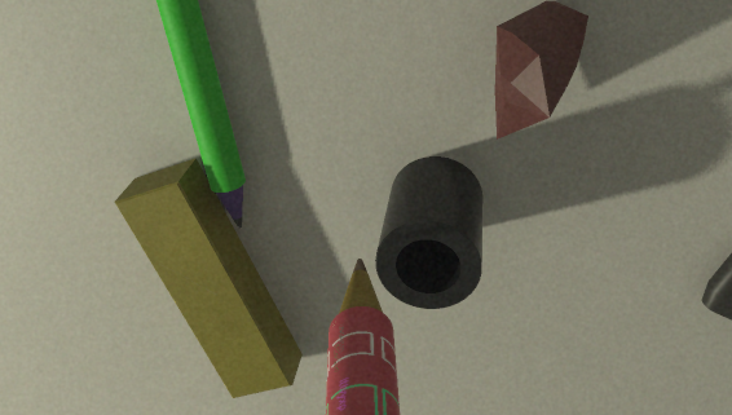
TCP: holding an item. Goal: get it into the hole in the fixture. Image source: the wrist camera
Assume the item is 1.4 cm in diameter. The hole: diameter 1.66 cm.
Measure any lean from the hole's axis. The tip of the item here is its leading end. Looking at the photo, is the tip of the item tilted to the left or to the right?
To the left.
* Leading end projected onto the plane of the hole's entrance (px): (363, 247)
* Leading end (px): (359, 260)
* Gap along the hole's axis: 6 mm
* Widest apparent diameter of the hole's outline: 65 px
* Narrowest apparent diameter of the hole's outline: 53 px
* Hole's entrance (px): (428, 267)
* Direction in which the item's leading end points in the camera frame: [-0.03, -0.43, 0.90]
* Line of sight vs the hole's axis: 35°
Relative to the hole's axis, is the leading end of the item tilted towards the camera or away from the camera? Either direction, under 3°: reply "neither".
neither
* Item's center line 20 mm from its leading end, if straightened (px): (346, 311)
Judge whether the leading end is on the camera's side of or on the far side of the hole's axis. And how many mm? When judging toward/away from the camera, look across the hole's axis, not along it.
2 mm to the camera's side
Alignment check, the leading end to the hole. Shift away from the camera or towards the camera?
Away
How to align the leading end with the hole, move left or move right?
Right
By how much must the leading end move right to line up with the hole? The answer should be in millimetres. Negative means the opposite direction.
+17
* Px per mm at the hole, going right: 3.9
